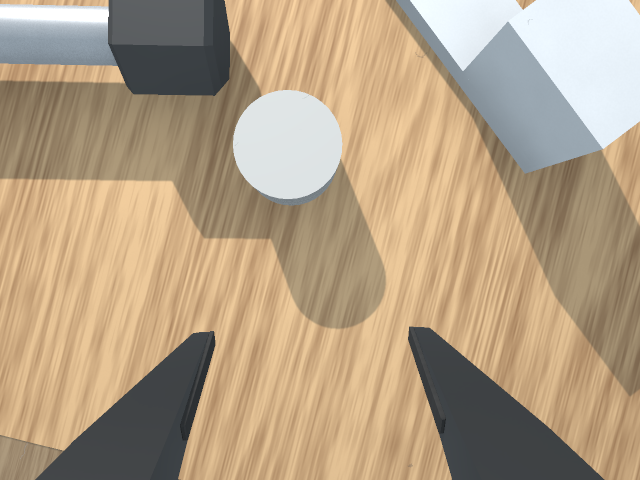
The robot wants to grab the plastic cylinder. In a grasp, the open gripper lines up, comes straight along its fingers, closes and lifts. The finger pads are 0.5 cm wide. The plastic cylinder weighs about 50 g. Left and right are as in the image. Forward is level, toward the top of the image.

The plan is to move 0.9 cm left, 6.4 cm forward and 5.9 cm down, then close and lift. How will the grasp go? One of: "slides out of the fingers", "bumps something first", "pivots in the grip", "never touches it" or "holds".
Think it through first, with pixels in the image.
Open fingertips: (222, 162) and (358, 160)
Their height above the table: 2.5 cm
Way in: clear.
The fingers overlap it by 1.1 cm from their tips.
Width at the pads: 4.4 cm
Once gripped, the pads press on it about 5° from head-on.
Weight: about 50 g
Center of mass: (289, 152)
The pads can hold that.
Answer: holds

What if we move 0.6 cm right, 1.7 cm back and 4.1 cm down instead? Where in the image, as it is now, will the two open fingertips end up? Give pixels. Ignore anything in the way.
(251, 358) and (400, 354)
